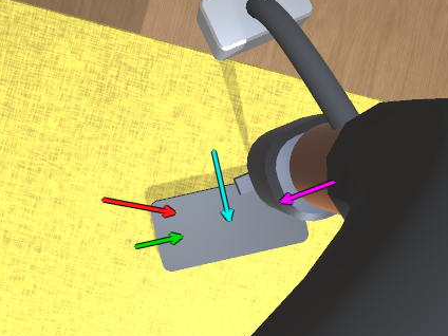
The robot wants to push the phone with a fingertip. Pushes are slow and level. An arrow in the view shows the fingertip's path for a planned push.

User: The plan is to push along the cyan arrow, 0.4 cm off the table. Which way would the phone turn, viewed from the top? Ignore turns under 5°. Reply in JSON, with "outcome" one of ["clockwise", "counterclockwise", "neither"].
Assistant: {"outcome": "neither"}
